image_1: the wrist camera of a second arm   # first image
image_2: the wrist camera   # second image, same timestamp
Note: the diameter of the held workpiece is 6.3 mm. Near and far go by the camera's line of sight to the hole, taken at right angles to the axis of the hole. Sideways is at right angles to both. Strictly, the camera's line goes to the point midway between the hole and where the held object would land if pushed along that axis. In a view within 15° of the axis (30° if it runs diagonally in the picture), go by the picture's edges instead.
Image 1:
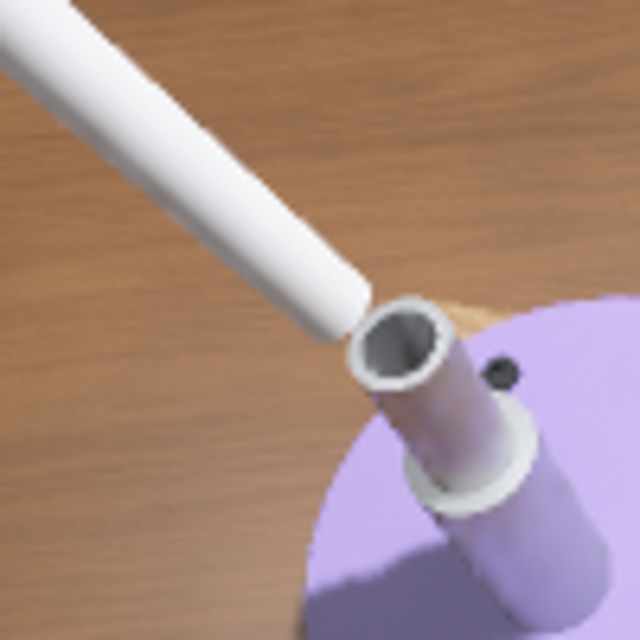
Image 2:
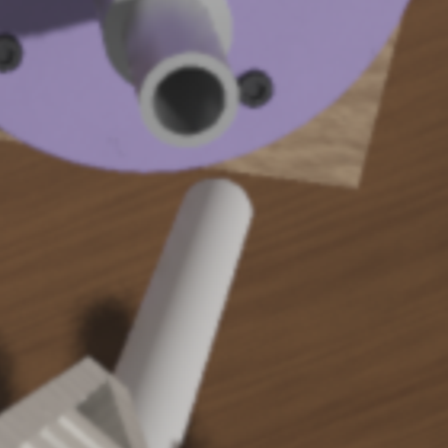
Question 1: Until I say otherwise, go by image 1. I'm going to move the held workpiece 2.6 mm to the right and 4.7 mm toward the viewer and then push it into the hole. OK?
No. That move goes the wrong way. Swing the held workpiece's rear end 10° to the right and 11° toward the viewer, pivoting on its leading end. Move the held workpiece 2.6 mm to the right and 4.7 mm away from the viewer. Then guide it straight in.
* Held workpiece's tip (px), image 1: [337, 309]
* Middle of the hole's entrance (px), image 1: [398, 343]
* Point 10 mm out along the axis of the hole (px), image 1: [357, 281]
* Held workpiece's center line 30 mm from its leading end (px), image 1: [82, 79]
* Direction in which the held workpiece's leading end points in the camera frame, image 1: [0.50, 0.56, 0.66]
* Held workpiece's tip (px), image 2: [216, 211]
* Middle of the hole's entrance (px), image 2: [189, 100]
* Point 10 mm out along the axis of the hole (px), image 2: [201, 140]
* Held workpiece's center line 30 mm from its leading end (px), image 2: [164, 357]
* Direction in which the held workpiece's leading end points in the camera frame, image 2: [0.21, -0.45, 0.87]
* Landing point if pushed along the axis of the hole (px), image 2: [198, 152]
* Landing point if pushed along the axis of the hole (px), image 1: [398, 396]
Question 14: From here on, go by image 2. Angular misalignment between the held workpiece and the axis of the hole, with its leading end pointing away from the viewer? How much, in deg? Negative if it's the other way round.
6
